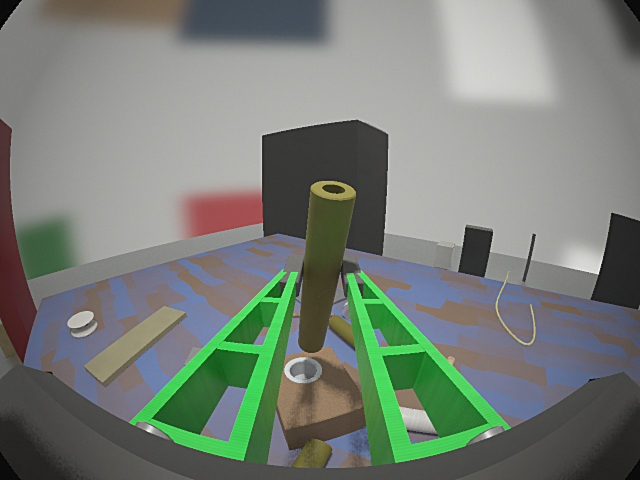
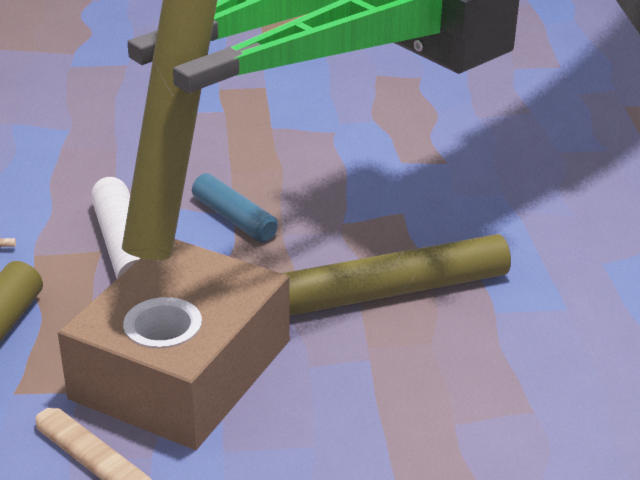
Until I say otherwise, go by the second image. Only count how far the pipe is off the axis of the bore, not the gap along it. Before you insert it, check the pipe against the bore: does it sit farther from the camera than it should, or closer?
Farther
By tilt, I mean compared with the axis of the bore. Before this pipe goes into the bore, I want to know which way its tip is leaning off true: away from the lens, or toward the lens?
Toward the lens
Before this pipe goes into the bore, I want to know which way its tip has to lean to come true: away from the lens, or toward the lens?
Away from the lens
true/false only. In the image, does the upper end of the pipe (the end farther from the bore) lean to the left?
false
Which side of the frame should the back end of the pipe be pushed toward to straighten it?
Left
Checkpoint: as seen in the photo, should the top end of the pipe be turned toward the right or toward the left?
left
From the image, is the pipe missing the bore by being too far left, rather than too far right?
Yes
